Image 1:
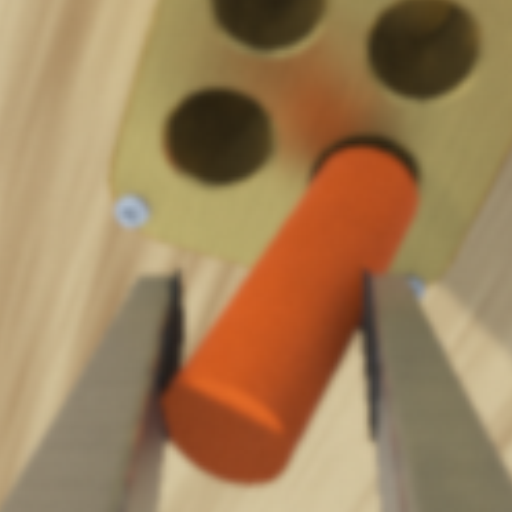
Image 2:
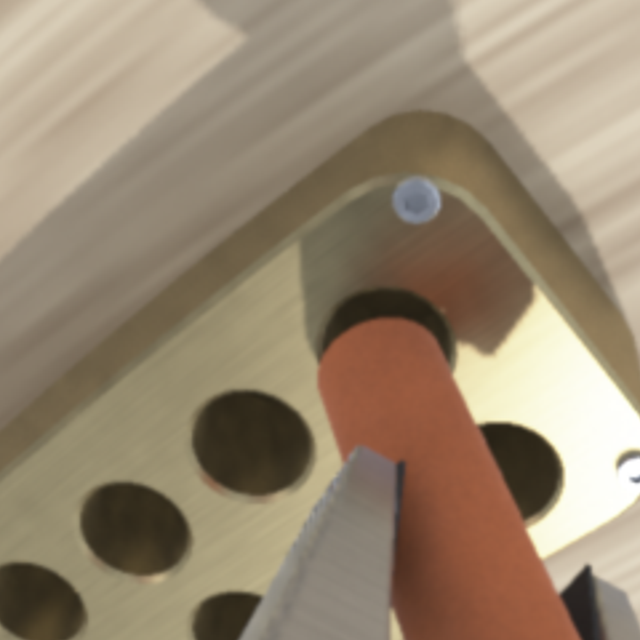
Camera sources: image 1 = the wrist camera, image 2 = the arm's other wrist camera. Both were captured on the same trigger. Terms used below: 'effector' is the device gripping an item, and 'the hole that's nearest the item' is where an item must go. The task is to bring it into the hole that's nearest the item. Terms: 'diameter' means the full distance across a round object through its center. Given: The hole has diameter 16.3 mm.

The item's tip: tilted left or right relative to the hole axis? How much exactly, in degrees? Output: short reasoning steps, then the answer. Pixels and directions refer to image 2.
Tip at [379, 371]
30 mm back along its center line: [449, 541]
If it were straight, that would be at [354, 510]
The difference has a component of 99.9 px right
At about 9.78 px/mm, that's 99.9 / 9.78 = 10.2 mm
Its tail end leans asin(10.2 / 30) = 20° that way, so its tip points left
=> left, 20°
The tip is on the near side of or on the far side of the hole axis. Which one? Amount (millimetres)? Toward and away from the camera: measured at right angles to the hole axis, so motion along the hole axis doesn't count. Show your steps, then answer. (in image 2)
Image 2: tip at [379, 371], hole at [386, 351]
Image 1: tip at [367, 194], hole at [365, 185]
Let g be the gap along the axis, d the offset away from image 2's camera, and s the offset to the right in image 2
s ≈ -0.3 mm
In image 2 it looks 2.6 mm out along the axis: 0.46 g + 0.89 d = 2.6
In image 1 it looks 1.3 mm out along the axis: 0.49 g - 0.84 d + 0.21 s = 1.3
Solving: g = 4.1 mm, d = 0.8 mm
=> far side, 0.8 mm
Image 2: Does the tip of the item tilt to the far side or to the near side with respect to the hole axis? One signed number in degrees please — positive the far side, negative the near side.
-6
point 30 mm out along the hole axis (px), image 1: [380, 300]
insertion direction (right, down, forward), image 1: [0.00, -0.56, 0.83]
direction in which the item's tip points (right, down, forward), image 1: [0.35, -0.56, 0.75]
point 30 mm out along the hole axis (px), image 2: [362, 482]
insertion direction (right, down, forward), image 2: [0.00, -0.56, 0.83]
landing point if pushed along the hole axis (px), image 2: [382, 356]
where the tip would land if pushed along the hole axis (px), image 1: [366, 180]
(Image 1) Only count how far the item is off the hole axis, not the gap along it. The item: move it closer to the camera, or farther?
Farther
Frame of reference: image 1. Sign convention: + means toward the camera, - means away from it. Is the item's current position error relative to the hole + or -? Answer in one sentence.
The error is +.
